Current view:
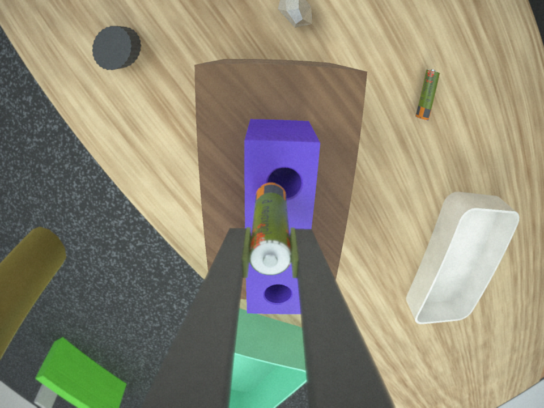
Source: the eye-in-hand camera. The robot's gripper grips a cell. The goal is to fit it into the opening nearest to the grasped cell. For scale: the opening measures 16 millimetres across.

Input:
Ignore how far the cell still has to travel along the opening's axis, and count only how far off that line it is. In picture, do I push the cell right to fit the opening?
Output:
Yes
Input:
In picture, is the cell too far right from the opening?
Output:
No
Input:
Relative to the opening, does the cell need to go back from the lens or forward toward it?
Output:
Forward toward the lens, 6 mm.
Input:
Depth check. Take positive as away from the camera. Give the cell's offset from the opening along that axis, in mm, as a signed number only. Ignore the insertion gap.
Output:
+6
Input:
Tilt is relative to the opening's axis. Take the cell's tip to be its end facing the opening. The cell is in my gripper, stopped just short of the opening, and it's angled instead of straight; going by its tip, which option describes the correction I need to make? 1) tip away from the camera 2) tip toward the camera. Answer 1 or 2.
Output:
2
